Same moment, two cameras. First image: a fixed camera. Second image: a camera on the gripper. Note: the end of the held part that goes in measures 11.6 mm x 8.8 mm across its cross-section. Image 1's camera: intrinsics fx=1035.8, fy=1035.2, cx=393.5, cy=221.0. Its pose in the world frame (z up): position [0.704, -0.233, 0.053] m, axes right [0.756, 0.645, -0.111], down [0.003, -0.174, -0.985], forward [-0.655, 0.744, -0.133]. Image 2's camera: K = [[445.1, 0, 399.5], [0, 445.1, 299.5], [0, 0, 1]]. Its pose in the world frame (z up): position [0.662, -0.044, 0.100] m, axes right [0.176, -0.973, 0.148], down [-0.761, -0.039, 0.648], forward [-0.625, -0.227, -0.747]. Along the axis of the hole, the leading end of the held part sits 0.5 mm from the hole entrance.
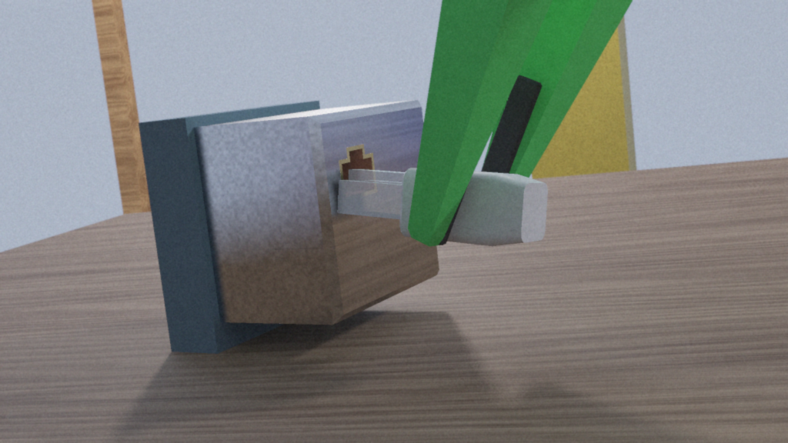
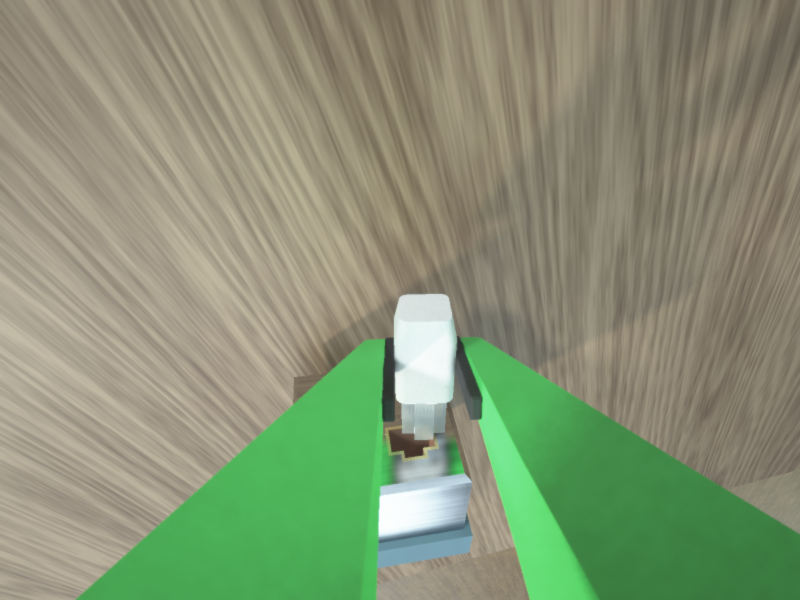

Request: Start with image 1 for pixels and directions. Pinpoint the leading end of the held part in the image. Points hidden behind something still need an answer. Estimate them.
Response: (353, 196)
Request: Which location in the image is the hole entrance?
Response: (358, 176)
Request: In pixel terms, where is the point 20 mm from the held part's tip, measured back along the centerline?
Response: (440, 203)
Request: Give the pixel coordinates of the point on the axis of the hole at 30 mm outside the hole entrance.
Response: (490, 168)
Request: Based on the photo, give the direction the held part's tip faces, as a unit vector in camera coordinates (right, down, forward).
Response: [-0.87, -0.09, 0.49]
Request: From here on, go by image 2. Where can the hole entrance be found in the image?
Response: (411, 438)
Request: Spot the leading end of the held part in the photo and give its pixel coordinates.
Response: (422, 424)
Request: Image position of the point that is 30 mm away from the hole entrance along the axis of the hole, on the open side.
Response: (411, 365)
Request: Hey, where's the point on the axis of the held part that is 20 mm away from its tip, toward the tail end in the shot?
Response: (423, 371)
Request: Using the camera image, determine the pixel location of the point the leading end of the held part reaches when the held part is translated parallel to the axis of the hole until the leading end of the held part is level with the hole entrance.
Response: (422, 425)
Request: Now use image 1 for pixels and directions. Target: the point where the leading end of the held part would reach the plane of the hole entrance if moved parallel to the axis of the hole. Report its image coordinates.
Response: (351, 196)
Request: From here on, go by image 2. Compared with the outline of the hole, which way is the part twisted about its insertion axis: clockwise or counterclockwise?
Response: It's twisted clockwise.
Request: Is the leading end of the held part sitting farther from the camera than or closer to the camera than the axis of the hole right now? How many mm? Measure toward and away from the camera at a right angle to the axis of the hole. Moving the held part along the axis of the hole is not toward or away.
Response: 4.1 mm farther
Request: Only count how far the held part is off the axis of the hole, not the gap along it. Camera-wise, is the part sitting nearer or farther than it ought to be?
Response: farther
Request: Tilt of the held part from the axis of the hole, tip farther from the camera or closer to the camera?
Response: closer
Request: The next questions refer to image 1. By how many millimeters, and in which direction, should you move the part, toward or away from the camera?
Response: 3.4 mm away from the camera
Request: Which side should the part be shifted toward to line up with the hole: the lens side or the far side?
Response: the far side
